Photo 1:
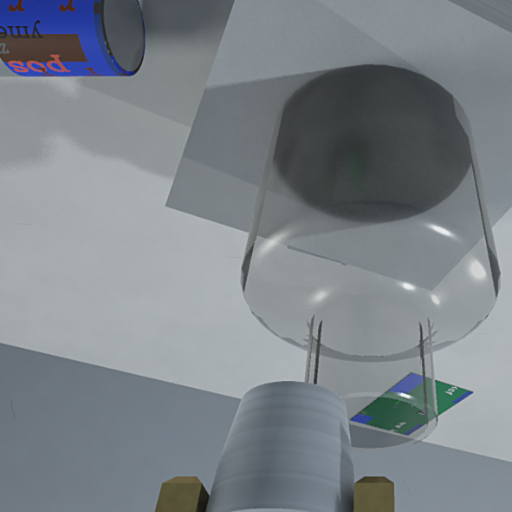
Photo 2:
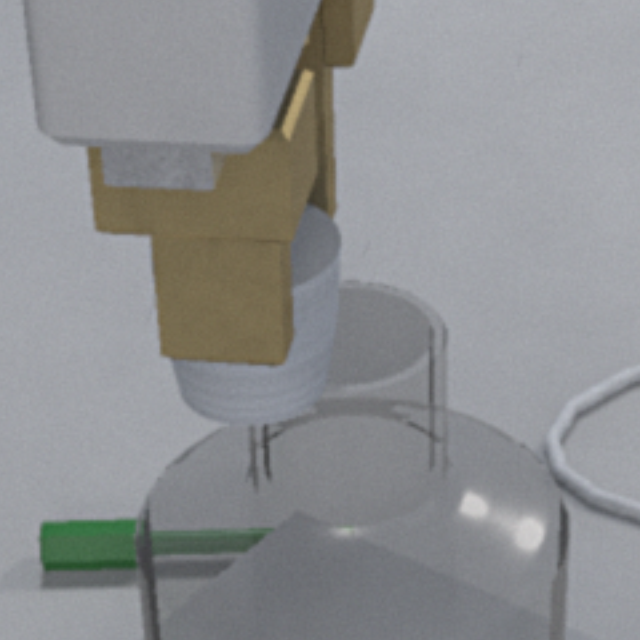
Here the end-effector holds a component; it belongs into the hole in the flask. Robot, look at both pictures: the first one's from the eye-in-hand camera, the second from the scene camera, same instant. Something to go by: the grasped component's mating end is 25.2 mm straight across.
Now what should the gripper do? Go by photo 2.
Move the component 13.7 mm to the right and 12.6 mm further from the camera. Then push it straight in.
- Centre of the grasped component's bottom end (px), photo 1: (293, 406)
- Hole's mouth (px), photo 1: (369, 424)
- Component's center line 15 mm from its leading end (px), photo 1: (285, 484)
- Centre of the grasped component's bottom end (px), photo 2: (252, 382)
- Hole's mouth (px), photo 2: (345, 335)
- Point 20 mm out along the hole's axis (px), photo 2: (341, 217)
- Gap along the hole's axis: 1.2 mm
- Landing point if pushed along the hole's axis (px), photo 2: (253, 389)
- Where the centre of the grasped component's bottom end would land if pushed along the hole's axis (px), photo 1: (294, 401)
